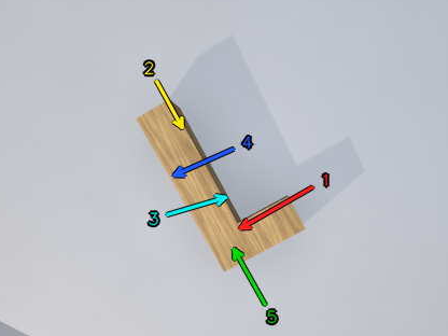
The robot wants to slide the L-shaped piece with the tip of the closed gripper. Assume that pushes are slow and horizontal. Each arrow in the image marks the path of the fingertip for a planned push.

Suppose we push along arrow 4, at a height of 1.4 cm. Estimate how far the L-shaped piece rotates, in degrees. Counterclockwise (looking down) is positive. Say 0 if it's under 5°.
33
